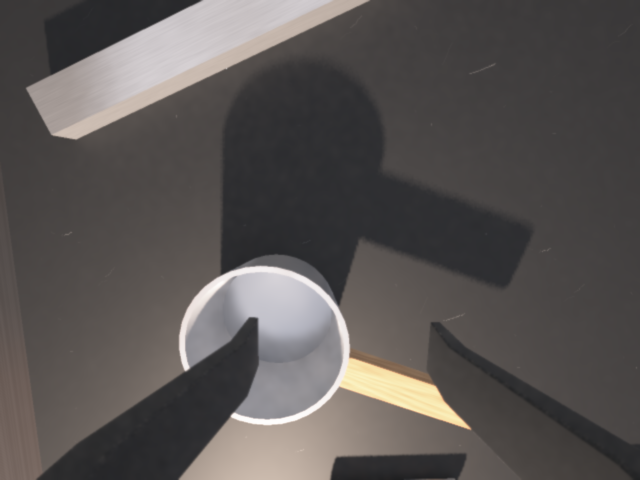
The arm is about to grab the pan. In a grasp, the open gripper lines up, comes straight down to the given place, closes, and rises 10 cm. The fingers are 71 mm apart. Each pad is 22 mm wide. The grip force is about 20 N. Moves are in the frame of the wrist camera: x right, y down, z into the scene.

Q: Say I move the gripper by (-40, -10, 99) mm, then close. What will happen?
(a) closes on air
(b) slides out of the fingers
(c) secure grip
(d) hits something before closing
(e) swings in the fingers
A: d

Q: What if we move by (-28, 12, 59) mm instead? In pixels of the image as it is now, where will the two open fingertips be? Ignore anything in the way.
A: (230, 331) and (349, 334)

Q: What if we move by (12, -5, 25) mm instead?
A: (292, 315) and (435, 319)
